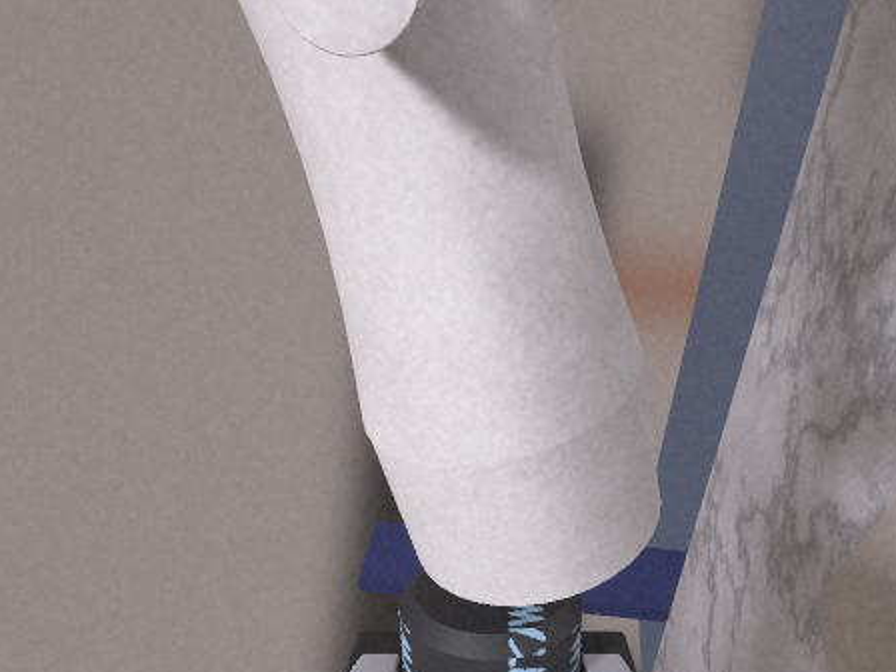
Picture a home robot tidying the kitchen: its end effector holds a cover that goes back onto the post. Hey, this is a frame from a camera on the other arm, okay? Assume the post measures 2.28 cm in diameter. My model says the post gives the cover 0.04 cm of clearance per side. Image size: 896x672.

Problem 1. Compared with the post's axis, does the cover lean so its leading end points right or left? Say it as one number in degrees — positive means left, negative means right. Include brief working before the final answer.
Leading end at (535, 514)
50 mm back along its center line: (408, 30)
If it were straight, that would be at (549, 12)
The difference has a component of 135.7 px left
At about 12.1 px/mm, that's 135.7 / 12.1 = 11.2 mm
Its rear end leans asin(11.2 / 50) = 13° that way, so its leading end points right
Final answer: -13
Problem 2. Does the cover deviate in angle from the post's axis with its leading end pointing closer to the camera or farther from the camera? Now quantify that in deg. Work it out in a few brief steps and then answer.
If it were straight, the cover would be seen about 62° from end-on
It's seen about 51° from end-on
Its rear end leans 62 - 51 = 11° closer to the camera, so its leading end points farther from the camera
Final answer: farther, 11°
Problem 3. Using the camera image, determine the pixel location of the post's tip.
(491, 587)
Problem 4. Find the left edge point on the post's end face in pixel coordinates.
(415, 585)
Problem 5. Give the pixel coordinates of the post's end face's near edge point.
(488, 634)
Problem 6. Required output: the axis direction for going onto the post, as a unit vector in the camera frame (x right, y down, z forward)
[0.00, 0.90, 0.43]
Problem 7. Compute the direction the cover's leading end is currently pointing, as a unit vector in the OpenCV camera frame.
[0.23, 0.78, 0.58]
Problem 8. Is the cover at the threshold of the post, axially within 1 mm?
no
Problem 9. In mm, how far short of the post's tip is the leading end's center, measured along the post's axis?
10.3 mm
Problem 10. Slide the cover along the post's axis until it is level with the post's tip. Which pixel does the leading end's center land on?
(533, 588)
